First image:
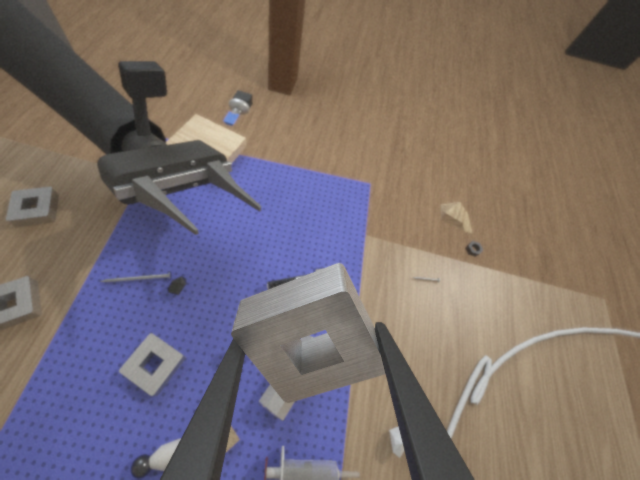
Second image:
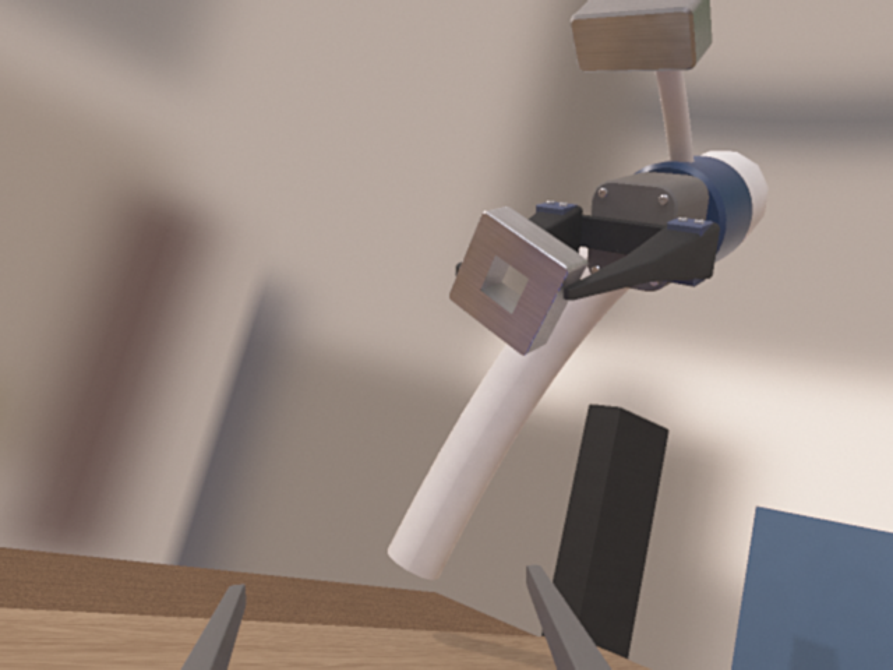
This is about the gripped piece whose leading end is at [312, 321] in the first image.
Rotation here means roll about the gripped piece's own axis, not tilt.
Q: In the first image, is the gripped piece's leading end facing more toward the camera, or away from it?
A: away
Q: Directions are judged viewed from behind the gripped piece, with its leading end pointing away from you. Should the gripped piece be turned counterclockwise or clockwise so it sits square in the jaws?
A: clockwise
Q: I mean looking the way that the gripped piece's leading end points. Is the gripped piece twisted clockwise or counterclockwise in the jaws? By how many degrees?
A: counterclockwise, 23.6°
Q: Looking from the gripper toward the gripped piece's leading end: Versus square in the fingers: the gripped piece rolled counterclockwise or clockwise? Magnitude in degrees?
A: counterclockwise, 23.6°
